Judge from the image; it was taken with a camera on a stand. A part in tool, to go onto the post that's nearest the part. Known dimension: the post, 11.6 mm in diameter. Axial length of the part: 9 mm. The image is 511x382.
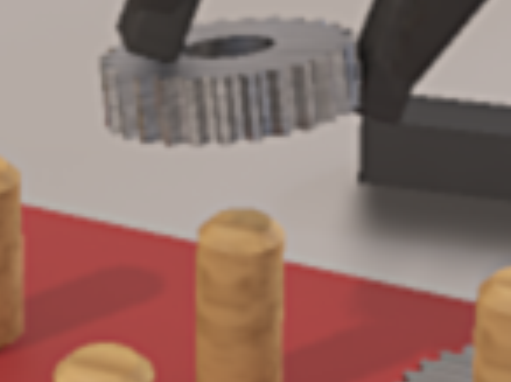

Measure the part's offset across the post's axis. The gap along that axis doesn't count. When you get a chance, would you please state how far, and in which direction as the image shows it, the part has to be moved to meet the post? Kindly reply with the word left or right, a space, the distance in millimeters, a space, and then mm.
right 1 mm
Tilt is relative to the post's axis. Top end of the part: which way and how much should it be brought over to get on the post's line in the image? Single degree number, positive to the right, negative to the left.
6°
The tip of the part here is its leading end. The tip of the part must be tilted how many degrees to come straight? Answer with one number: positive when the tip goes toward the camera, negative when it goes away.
-10°
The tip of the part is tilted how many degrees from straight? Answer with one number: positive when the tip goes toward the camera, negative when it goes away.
+10°
